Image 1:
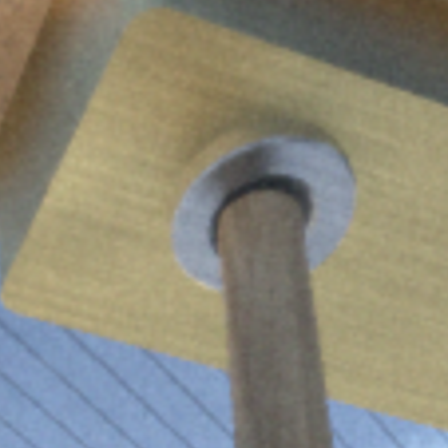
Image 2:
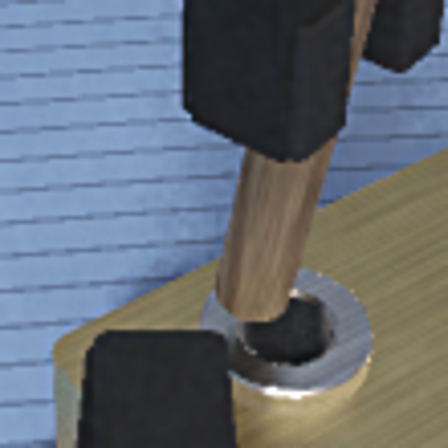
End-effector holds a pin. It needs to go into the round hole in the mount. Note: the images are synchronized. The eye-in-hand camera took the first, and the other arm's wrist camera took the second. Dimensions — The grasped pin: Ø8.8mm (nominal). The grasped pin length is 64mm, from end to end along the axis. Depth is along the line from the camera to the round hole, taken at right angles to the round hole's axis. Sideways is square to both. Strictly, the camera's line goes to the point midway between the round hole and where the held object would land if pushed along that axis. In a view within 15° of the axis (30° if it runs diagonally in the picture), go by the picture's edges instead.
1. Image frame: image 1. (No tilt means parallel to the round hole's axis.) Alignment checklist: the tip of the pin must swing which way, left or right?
left
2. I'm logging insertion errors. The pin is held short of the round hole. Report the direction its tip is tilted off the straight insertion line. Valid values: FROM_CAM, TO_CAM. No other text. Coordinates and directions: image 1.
TO_CAM
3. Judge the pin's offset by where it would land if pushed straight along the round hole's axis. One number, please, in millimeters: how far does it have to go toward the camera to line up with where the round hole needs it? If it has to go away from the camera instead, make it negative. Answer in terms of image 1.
-5 mm
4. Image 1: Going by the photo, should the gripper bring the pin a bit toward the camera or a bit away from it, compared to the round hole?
A bit away from the camera, 5 mm.
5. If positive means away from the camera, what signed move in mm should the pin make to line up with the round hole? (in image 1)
+5 mm
